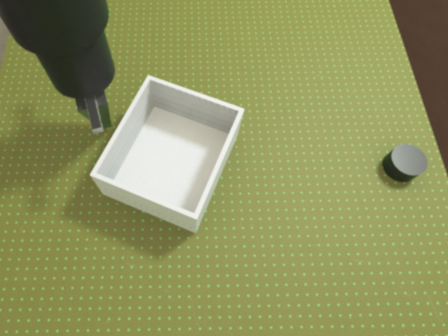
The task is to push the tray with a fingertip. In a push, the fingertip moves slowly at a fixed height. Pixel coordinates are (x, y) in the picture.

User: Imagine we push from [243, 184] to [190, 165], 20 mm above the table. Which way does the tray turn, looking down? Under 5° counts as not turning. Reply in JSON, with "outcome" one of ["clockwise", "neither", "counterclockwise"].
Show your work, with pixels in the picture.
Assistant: In the picture, it goes mostly left.
The center of mass is at [171, 155].
The push's line passes through the center of mass.
Pushing left, through the center of mass, slides it with almost no turn.
Answer: {"outcome": "neither"}
